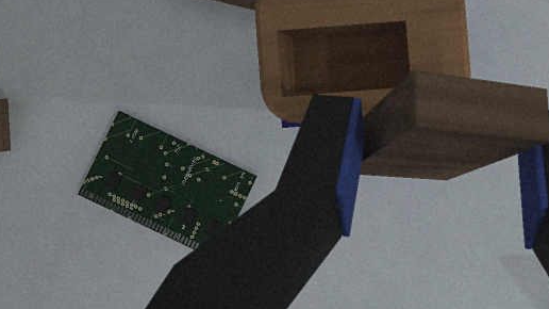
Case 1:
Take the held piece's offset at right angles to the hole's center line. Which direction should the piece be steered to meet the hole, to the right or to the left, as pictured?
It should be steered to the left.
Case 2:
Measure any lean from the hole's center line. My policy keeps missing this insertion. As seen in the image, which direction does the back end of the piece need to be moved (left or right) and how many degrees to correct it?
Left, 21.2 degrees
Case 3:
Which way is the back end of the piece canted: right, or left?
It's canted right.
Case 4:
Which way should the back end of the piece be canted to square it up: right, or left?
It should be canted left.
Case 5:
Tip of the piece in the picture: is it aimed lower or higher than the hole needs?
lower
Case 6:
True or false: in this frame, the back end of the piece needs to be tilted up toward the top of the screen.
False
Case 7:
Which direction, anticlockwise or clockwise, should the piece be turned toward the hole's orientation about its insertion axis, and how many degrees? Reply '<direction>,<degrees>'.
anticlockwise,8.4
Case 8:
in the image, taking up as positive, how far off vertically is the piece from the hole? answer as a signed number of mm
-25 mm
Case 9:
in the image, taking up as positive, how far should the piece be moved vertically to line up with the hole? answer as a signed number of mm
+25 mm
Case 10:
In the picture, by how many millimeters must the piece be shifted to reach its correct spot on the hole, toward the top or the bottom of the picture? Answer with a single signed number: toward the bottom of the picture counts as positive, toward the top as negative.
-25 mm
